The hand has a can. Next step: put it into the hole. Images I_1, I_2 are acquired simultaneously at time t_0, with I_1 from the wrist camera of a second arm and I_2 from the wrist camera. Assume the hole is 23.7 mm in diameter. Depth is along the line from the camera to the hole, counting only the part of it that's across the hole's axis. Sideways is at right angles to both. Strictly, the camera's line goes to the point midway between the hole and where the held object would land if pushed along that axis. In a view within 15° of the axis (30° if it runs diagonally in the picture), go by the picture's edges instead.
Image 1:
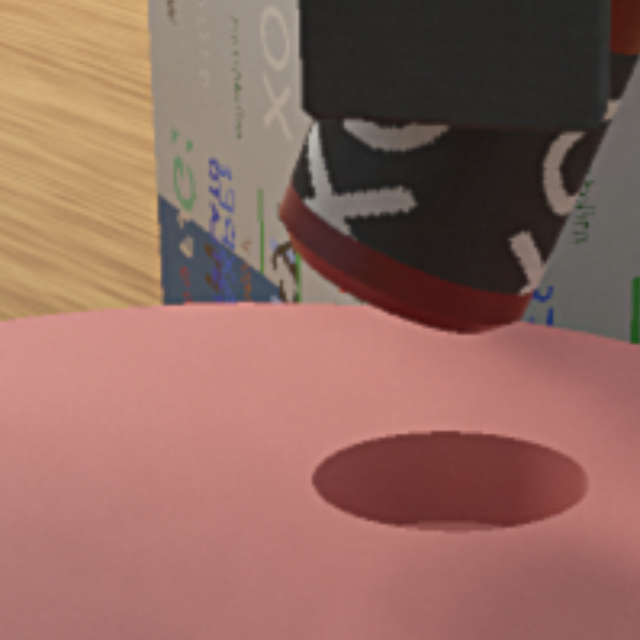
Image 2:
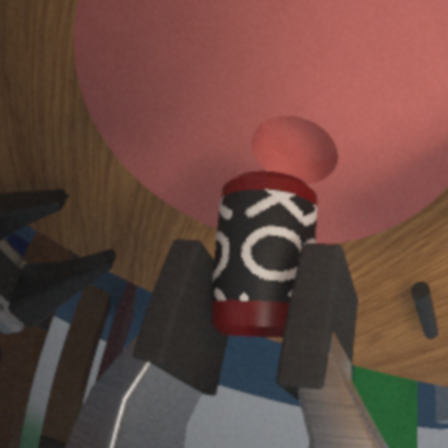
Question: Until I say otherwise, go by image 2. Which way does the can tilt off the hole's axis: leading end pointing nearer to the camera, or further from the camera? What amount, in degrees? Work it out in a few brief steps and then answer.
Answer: If it were straight, the can would be seen about 51° from end-on
It's seen about 69° from end-on
Its back end leans 69 - 51 = 18° further from the camera, so its leading end points nearer to the camera
=> Nearer, 18 deg

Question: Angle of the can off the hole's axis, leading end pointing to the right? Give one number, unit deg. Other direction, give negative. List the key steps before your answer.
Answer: Leading end at (270, 187)
30 mm back along its center line: (263, 325)
If it were straight, that would be at (232, 311)
The difference has a component of 35.0 px to the right
At about 5.11 px/mm, that's 35.0 / 5.11 = 6.8 mm
Its back end leans asin(6.8 / 30) = 13° that way, so its leading end points to the left
=> -13

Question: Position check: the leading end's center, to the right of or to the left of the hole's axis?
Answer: Left

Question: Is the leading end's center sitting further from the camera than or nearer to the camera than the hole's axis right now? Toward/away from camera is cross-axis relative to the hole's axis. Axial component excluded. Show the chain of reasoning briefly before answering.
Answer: Image 2: leading end at (270, 187), hole at (294, 152)
Image 1: leading end at (394, 281), hole at (451, 479)
Let g be the gap along the axis, d the offset away from image 2's camera, and s the offset to the right in image 2
s ≈ -2.5 mm
In image 2 it looks 9.0 mm out along the axis: 0.7 g + 0.71 d + 0.01 s = 9.0
In image 1 it looks 16.2 mm out along the axis: 0.93 g - 0.23 d + 0.28 s = 16.2
Solving: g = 17.1 mm, d = -4.2 mm
=> Nearer
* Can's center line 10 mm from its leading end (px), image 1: (440, 172)
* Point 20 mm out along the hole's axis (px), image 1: (452, 251)
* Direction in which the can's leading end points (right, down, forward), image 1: [-0.42, 0.82, 0.38]
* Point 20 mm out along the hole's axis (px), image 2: (273, 211)
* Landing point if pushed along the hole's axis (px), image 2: (289, 137)
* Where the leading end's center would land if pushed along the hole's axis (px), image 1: (395, 475)

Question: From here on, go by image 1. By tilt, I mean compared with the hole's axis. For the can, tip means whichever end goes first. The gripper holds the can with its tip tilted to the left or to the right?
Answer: The tip is tilted to the left.

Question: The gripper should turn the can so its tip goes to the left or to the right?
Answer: So the tip goes to the right.
